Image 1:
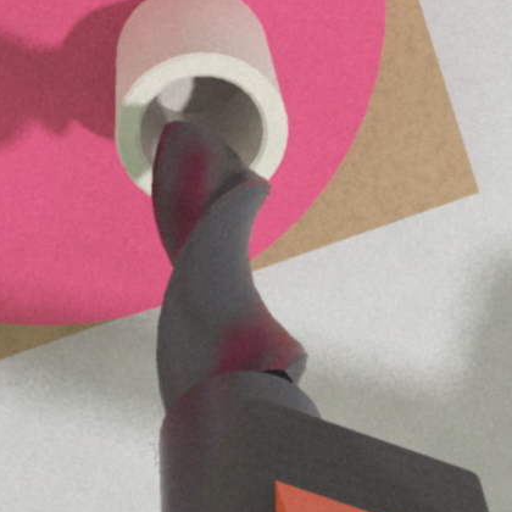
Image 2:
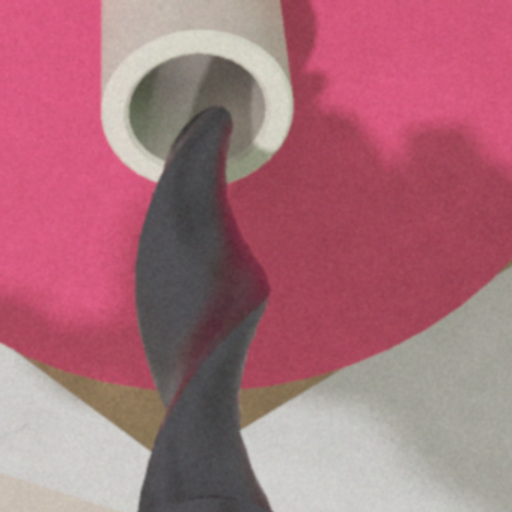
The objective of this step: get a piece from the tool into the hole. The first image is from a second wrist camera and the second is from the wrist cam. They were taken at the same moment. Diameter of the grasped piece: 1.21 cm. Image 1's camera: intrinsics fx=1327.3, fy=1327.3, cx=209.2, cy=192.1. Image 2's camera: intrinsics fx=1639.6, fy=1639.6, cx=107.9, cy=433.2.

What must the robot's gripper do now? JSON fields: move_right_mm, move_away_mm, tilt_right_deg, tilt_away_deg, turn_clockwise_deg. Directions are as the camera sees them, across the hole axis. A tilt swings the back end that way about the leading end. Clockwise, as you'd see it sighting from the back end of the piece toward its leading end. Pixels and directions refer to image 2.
{"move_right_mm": 0.2, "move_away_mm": 0.2, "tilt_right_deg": 1, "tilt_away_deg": 0, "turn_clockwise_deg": 0}
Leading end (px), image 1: (207, 159)
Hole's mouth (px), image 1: (201, 135)
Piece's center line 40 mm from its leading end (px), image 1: (233, 373)
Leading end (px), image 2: (197, 154)
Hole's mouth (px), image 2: (197, 114)
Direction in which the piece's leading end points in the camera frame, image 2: [0.01, -0.73, 0.68]
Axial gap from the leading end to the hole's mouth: 6.6 mm
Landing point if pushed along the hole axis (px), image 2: (194, 113)
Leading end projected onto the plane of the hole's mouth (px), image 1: (204, 133)
